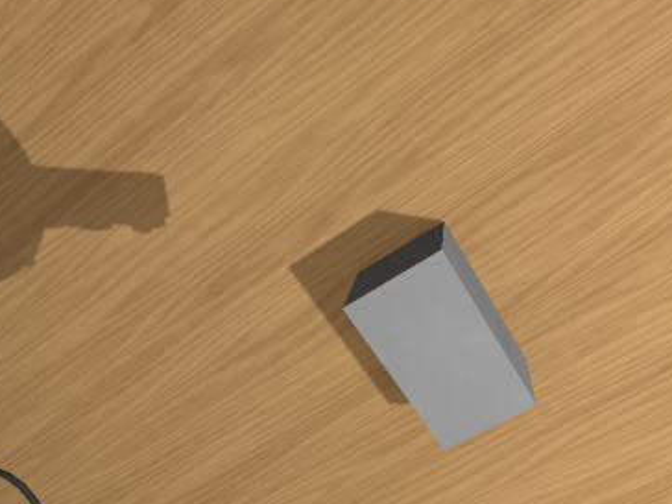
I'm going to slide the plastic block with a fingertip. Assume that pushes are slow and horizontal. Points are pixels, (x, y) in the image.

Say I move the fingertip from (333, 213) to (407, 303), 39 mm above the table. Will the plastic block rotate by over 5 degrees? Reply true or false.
false
